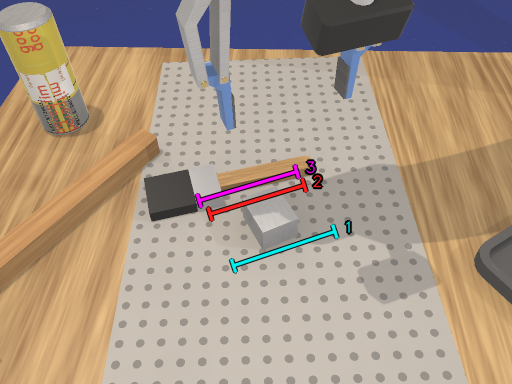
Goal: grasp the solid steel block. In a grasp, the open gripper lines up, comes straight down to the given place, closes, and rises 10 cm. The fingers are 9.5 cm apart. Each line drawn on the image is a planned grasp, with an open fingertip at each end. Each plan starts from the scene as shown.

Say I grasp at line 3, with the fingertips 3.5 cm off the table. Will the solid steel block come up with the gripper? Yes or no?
No

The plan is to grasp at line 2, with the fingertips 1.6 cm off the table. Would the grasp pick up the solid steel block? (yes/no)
yes
